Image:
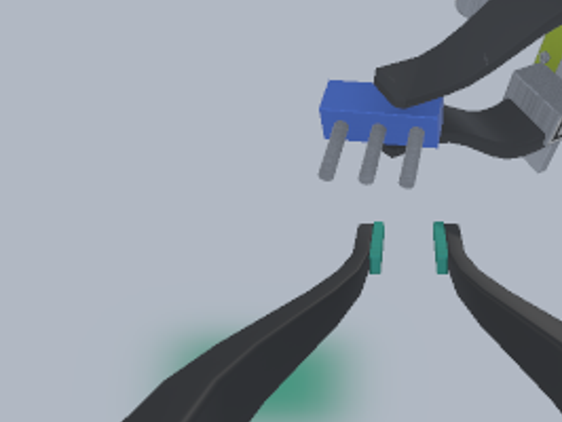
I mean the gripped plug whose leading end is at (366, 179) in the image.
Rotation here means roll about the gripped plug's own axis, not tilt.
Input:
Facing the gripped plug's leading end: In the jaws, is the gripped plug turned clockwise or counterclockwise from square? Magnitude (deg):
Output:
11.8 degrees counterclockwise
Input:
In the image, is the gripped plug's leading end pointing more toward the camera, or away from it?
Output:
Toward
